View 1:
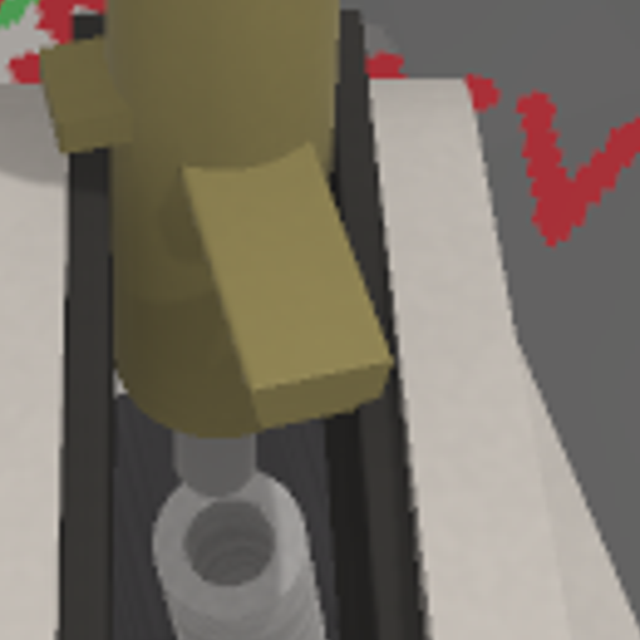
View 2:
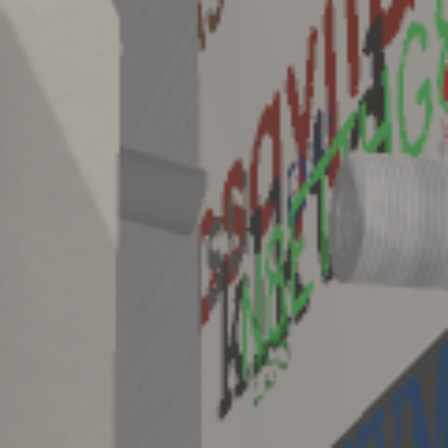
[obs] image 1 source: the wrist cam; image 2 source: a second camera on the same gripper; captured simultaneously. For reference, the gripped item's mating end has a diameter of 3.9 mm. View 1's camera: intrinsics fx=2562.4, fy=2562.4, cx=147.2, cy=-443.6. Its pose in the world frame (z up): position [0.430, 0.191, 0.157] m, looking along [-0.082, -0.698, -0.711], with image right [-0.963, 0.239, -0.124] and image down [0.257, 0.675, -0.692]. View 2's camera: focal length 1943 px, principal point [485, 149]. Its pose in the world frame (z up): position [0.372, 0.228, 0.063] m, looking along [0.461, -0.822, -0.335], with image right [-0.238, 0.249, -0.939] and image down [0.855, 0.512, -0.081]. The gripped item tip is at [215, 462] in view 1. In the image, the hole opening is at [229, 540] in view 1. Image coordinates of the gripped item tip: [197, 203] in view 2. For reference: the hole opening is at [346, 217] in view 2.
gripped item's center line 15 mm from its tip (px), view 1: [218, 258]
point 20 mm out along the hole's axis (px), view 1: [183, 349]
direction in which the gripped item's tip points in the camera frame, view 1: [0.01, 0.80, 0.60]
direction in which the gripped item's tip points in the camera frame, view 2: [0.92, 0.27, 0.29]
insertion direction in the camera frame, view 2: [0.94, 0.08, 0.33]
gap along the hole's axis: 8.6 mm
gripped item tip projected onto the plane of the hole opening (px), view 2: [347, 214]
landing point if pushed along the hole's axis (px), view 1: [233, 539]
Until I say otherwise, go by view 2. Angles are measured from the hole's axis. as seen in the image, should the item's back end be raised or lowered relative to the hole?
it should be lowered.
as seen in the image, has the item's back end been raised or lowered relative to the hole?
it's been raised.
